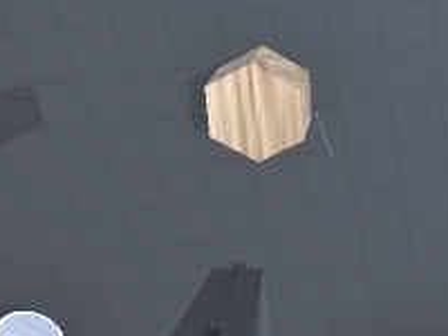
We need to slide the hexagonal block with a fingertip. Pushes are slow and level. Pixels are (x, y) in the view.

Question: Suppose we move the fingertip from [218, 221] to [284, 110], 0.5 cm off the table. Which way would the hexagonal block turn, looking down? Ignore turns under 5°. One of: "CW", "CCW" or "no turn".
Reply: CCW
